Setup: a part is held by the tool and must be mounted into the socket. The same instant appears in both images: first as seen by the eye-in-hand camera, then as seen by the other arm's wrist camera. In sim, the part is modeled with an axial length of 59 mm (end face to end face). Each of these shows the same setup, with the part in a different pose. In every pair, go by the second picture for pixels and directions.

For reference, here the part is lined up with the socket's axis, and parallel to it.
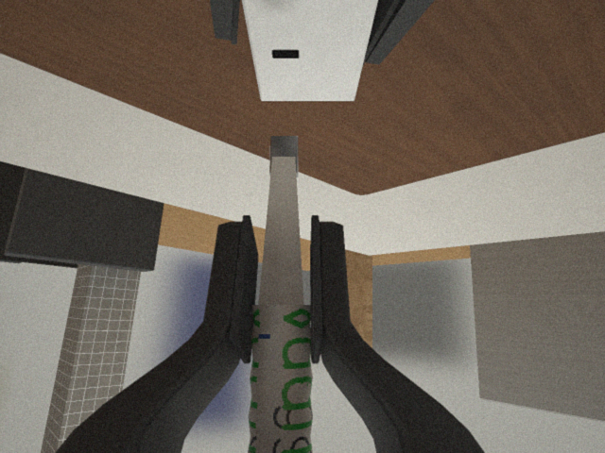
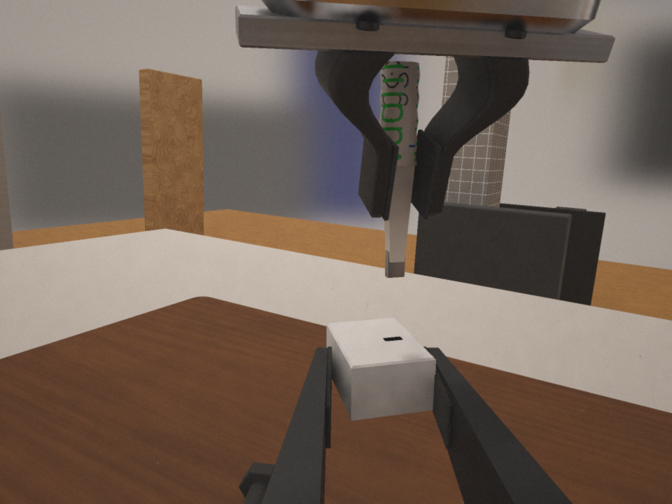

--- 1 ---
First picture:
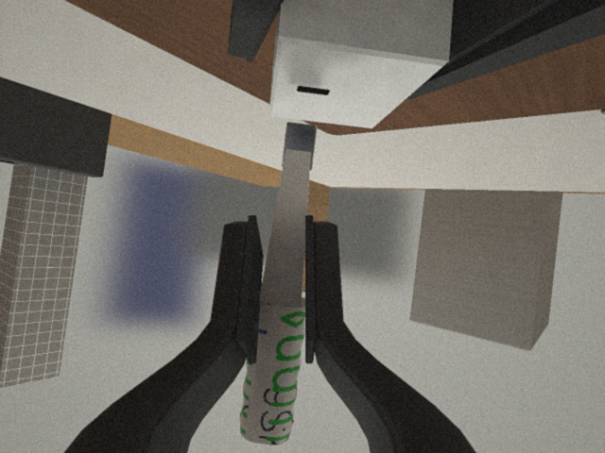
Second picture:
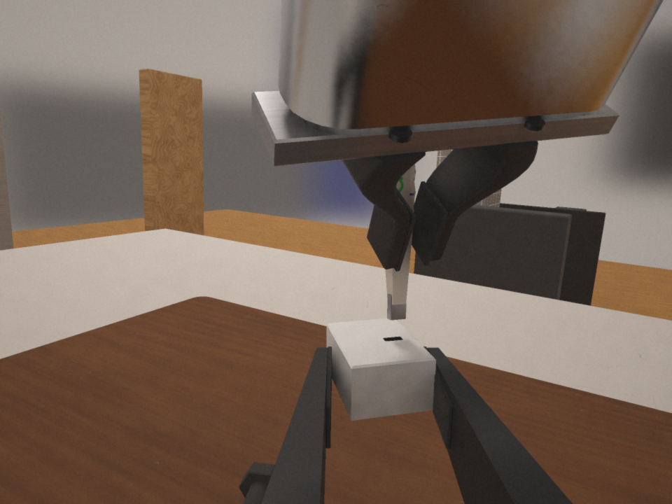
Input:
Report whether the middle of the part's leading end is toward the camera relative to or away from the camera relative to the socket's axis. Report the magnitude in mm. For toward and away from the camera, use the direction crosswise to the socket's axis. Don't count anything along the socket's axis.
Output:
away, 1.5 mm
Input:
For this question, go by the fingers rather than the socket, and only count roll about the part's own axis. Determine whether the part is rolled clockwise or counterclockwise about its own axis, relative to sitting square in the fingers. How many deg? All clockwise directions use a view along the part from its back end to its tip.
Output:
counterclockwise, 1°
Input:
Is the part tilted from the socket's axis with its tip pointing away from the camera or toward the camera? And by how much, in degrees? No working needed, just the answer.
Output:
toward, 7°
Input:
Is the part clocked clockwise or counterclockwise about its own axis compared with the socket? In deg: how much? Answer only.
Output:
counterclockwise, 8°
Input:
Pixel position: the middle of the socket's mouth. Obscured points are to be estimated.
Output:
(393, 338)

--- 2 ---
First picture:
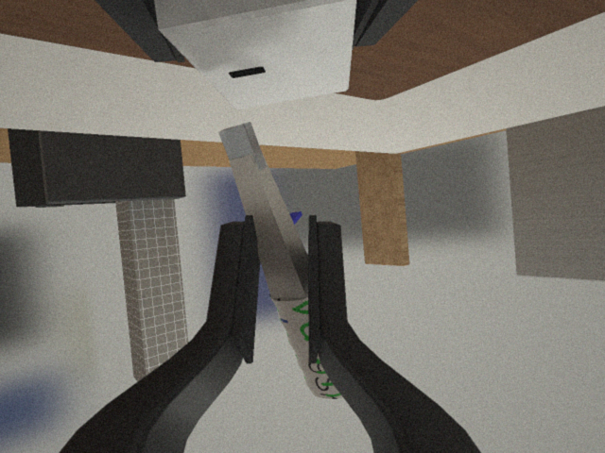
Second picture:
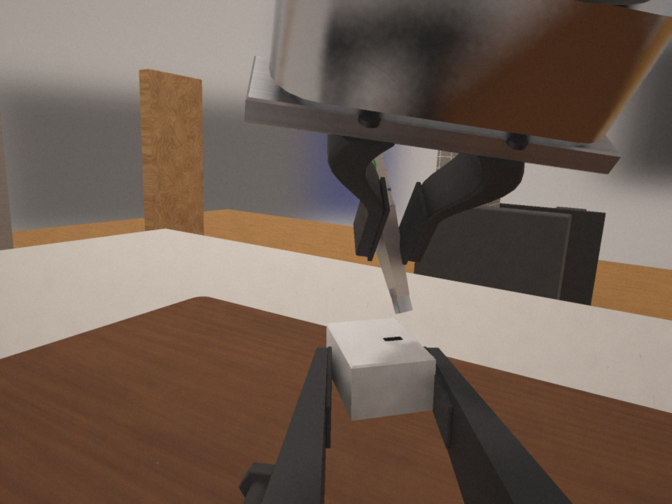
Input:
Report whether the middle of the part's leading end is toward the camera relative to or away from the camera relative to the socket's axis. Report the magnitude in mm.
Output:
away, 1.5 mm
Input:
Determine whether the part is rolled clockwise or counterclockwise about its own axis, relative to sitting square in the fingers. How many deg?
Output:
counterclockwise, 22°
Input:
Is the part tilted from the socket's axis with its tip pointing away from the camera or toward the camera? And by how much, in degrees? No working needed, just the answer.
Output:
toward, 18°
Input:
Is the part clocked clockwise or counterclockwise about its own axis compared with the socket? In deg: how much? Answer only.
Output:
counterclockwise, 22°
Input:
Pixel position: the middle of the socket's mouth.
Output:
(393, 338)
